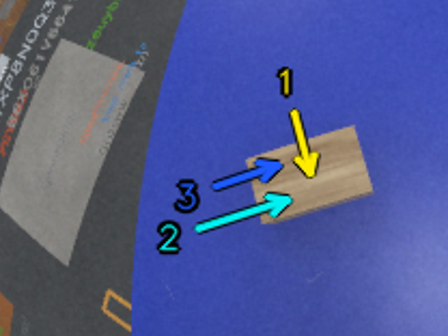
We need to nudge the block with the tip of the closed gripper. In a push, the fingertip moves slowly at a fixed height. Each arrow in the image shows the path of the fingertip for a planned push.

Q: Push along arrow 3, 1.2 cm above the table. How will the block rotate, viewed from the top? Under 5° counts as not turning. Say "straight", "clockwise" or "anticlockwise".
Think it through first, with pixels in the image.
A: The push goes from [215, 186] to [277, 165].
In the image, it goes mostly right.
The center of mass is at [311, 177].
The push's line passes above the center of mass.
Pushing right, above the center of mass, turns it clockwise.
Answer: clockwise
